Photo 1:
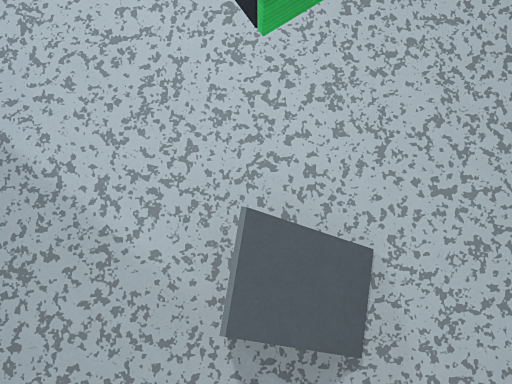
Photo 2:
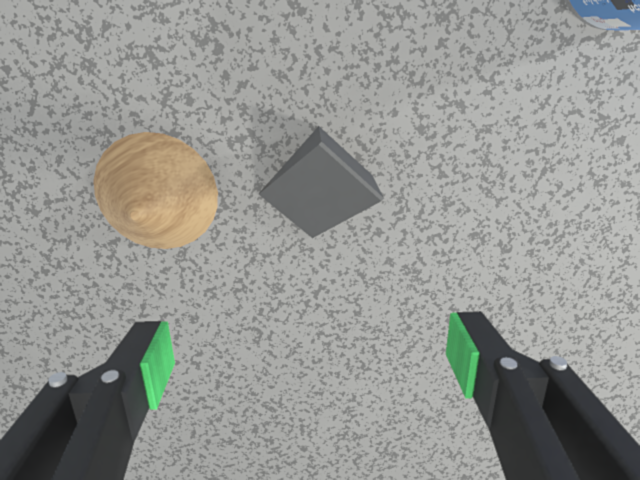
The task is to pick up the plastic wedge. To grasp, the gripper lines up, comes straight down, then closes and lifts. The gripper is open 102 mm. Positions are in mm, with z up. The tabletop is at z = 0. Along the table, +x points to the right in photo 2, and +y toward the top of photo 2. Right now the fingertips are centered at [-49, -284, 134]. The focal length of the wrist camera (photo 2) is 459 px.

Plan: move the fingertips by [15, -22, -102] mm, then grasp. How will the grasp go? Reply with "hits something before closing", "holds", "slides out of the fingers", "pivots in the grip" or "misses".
misses

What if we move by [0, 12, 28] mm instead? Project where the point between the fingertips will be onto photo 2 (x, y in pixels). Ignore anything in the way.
[311, 361]

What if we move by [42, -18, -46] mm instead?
[396, 311]

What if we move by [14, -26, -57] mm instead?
[337, 313]

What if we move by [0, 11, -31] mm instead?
[309, 272]
